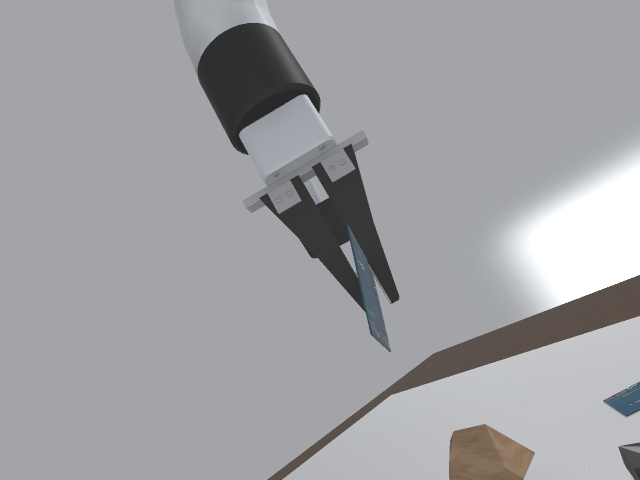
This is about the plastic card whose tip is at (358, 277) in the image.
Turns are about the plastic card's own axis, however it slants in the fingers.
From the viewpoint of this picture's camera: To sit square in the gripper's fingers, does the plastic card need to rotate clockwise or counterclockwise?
Counterclockwise
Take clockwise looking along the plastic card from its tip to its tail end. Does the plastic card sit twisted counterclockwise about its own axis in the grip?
No
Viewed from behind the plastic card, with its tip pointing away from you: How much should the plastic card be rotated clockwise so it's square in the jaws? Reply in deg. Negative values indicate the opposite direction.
17
